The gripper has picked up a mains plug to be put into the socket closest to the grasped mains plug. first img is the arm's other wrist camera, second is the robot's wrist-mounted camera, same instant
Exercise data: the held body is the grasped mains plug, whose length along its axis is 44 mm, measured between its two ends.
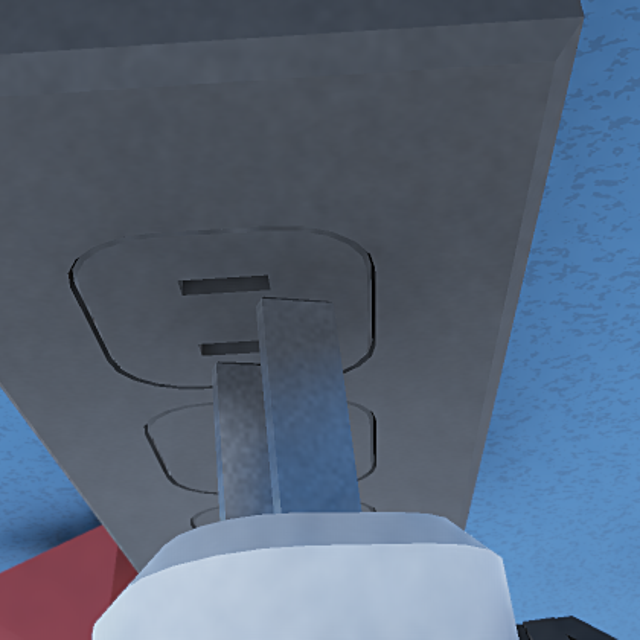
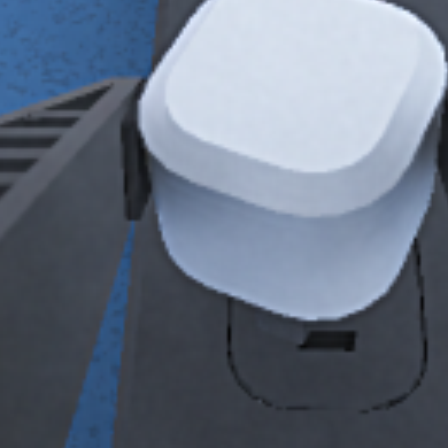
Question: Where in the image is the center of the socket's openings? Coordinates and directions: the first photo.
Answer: (232, 318)
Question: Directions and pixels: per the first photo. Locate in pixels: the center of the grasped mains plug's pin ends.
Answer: (269, 334)
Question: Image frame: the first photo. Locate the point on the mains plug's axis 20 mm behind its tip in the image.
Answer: (292, 579)
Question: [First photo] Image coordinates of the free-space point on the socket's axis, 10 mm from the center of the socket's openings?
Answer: (232, 430)
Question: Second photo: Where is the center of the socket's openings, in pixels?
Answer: (326, 296)
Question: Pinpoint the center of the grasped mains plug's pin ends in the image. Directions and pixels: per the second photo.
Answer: (302, 292)
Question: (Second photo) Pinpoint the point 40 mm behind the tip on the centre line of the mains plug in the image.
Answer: (295, 92)
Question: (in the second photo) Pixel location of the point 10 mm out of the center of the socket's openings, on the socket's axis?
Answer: (332, 255)
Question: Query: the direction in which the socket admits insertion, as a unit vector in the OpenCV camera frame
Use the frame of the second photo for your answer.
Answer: [-0.06, 0.63, 0.77]
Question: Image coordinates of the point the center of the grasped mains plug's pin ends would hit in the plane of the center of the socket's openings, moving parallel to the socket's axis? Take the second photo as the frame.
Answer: (301, 299)
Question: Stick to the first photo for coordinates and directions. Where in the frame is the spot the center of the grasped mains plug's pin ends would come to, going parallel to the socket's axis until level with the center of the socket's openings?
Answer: (269, 313)
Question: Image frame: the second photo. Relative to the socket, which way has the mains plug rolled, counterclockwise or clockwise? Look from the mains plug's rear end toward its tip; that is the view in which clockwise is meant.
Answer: clockwise
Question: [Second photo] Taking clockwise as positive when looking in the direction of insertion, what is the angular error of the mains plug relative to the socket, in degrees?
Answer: 23.8°
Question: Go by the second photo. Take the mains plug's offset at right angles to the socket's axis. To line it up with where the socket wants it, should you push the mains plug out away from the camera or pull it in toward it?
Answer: Push out
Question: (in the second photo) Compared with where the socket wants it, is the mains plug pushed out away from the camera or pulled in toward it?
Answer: Pulled in
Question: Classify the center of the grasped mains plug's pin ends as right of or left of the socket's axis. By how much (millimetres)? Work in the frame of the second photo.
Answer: left, 3 mm
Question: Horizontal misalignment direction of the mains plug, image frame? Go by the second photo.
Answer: left
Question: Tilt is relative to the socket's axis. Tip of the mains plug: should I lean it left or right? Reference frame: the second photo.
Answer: Left.
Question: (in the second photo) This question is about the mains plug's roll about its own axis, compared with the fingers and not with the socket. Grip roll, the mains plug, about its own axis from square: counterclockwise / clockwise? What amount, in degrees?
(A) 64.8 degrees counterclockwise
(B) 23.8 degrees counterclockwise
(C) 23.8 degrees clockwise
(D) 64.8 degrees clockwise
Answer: C
